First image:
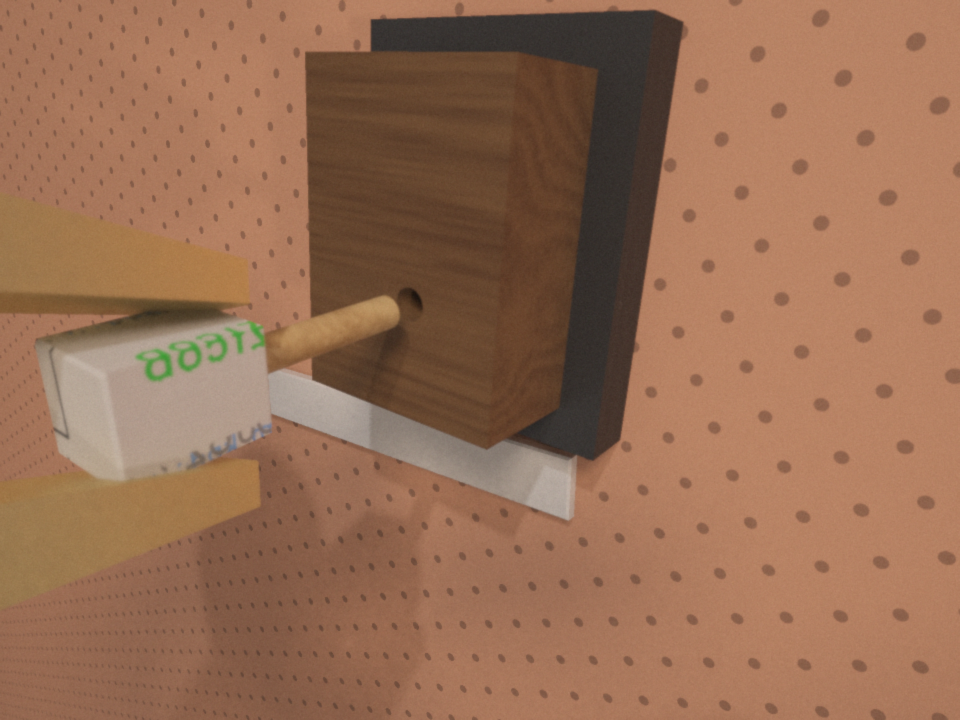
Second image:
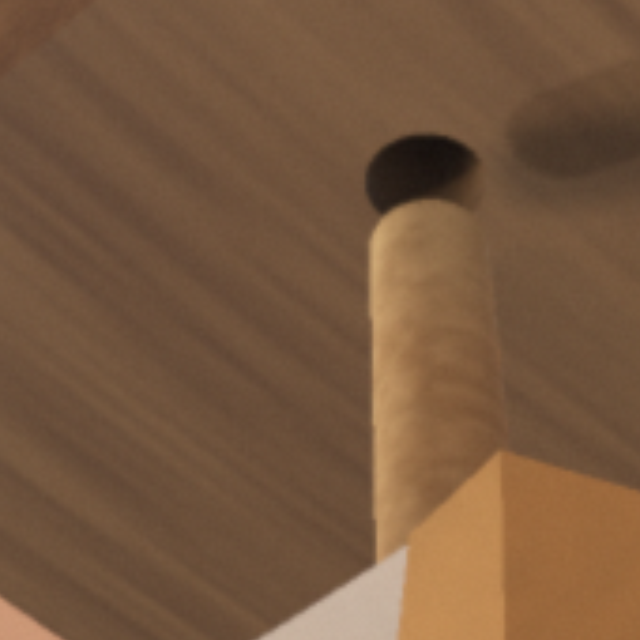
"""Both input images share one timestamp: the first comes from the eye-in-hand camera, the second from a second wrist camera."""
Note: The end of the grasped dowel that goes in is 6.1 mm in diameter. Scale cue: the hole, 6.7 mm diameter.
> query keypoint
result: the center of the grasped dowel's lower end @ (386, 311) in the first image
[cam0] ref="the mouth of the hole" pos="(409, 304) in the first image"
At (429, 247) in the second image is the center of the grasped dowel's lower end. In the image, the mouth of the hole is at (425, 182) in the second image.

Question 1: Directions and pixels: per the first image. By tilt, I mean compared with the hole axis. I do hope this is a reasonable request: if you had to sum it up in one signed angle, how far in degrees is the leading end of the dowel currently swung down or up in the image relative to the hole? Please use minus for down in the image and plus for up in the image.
+3°
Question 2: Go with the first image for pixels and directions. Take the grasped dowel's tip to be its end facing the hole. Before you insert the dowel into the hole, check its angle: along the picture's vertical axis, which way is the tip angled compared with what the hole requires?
Up
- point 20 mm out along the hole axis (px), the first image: (328, 325)
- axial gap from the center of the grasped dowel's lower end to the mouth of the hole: 6.2 mm
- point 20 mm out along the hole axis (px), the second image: (430, 426)
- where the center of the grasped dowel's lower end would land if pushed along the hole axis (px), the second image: (428, 179)
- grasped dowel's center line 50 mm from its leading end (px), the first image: (114, 405)
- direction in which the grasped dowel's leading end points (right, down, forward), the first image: [0.58, -0.29, 0.76]
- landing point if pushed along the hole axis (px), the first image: (409, 305)
